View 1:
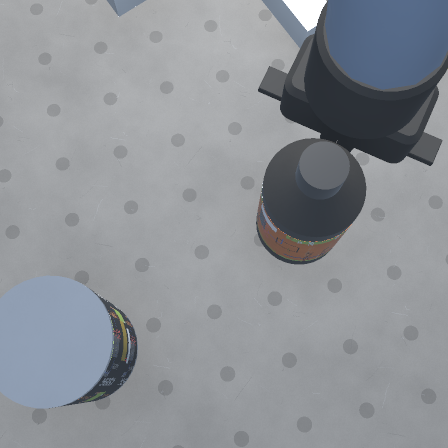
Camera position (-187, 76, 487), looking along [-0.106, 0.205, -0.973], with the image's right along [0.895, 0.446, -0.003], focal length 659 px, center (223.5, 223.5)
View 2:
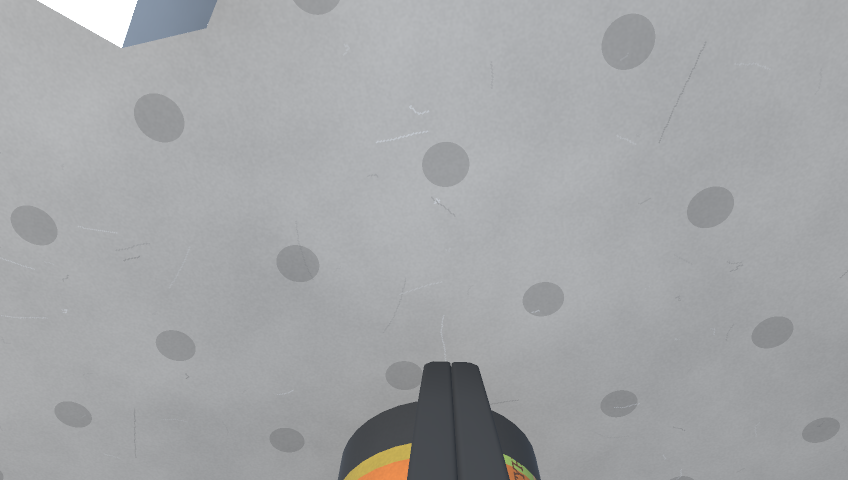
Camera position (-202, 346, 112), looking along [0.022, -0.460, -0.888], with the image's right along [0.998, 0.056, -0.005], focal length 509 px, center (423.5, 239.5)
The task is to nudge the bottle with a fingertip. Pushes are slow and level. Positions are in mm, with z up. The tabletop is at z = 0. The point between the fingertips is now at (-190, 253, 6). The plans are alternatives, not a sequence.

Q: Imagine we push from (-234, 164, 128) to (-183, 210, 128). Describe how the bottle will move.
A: It starts to tip over.

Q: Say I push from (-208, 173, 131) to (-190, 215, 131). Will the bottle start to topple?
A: Yes.
